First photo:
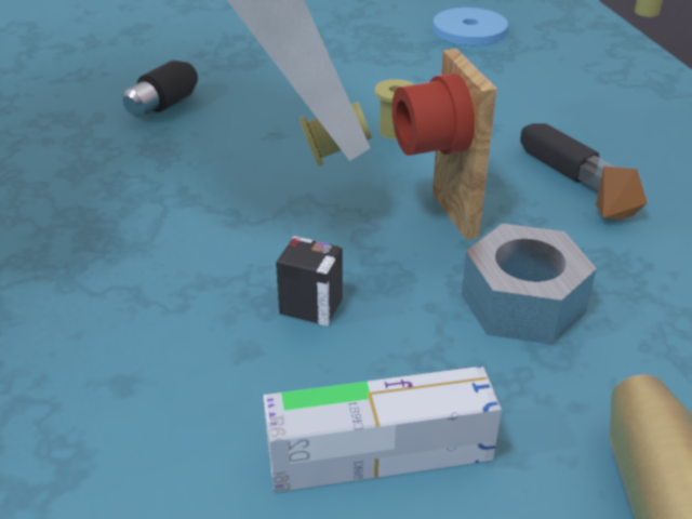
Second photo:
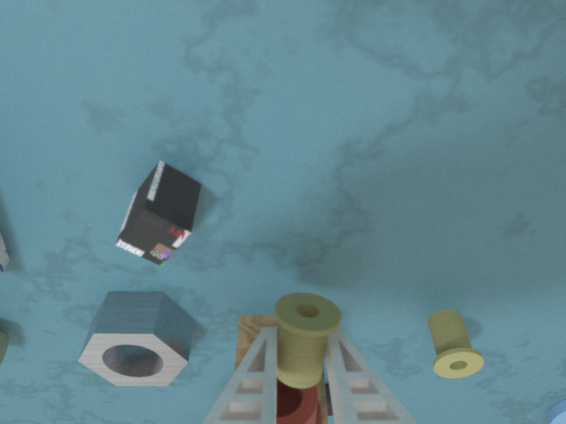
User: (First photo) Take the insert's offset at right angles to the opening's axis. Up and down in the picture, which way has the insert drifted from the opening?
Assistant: Up
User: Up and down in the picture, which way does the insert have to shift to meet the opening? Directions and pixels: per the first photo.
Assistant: Down
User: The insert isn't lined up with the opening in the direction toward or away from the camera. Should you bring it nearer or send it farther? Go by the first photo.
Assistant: Nearer
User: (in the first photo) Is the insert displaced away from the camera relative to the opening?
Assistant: Yes
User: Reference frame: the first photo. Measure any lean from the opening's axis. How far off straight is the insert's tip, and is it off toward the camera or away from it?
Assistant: 16°, toward the camera
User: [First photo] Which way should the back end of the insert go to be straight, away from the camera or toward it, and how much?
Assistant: Toward the camera, 16 degrees.
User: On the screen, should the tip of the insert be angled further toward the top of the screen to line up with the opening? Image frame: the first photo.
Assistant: No
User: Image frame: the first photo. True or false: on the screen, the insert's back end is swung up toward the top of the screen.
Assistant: False
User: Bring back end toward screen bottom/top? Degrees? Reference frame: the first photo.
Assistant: Toward screen top, 13°
